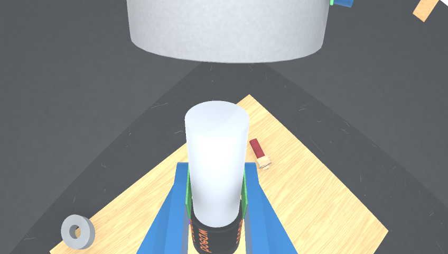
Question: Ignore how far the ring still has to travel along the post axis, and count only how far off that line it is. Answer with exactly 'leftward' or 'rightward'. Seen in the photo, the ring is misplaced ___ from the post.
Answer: rightward
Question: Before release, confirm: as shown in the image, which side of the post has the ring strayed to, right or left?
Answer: Right
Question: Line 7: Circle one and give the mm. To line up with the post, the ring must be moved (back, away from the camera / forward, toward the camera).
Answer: Forward, toward the camera, 7 mm
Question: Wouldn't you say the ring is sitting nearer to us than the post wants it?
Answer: No
